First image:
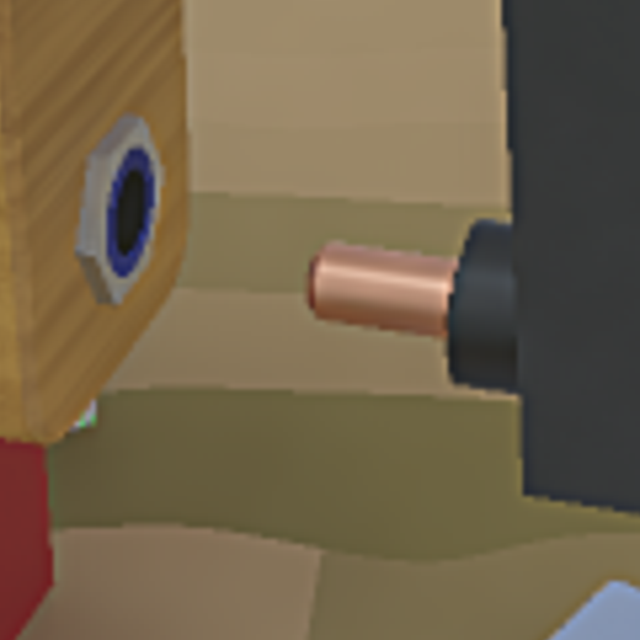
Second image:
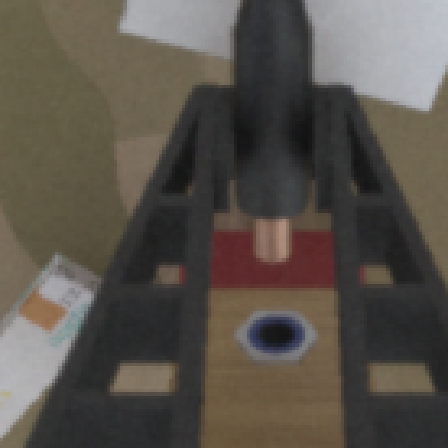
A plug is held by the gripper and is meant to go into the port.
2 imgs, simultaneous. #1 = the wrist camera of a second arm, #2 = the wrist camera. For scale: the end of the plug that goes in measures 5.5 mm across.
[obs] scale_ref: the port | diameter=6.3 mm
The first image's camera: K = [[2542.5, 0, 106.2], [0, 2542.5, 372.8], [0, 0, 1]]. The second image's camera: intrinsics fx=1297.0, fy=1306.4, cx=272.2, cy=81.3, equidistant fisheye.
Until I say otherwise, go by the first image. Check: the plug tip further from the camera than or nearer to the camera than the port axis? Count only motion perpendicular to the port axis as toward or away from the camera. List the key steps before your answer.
The first image: tip at [314, 279], port at [130, 211]
The second image: tip at [272, 254], port at [276, 334]
Let g be the gap along the axis, d the offset away from the first image's camera, and s the offset downward in the first image
s ≈ 2.9 mm
In the first image it looks 13.3 mm out along the axis: 0.94 g + 0.34 d = 13.3
In the second image it looks -0.6 mm across the axis (right is positive): -0.87 d + 0.5 s = -0.6
Solving: g = 13.3 mm, d = 2.4 mm
So: further

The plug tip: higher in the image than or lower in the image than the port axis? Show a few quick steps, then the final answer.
Tip at [314, 279], port at [130, 211]
Gap along the axis ≈ 13.3 mm
Pushed straight in, it lands at [135, 253]
Its miss has a component of 40.7 px toward the bottom of the picture
Scale that way ≈ 14.13 px/mm
Offset = 40.7 / 14.13 = 2.9 mm
So: lower

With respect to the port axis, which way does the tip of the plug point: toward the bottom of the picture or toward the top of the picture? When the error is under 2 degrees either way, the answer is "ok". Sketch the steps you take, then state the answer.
Tip at [314, 279]
10 mm back along its center line: [454, 300]
If it were straight, that would be at [454, 300]
The difference has a component of 0.0 px toward the bottom of the picture
At about 14.67 px/mm, that's 0.0 / 14.67 = 0.0 mm
Its back end leans asin(0.0 / 10) = 0° that way
So: ok
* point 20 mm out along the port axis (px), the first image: [405, 250]
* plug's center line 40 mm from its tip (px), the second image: [272, 27]
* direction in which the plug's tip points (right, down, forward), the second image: [0.00, 0.86, 0.52]
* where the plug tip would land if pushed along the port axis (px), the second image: [272, 319]
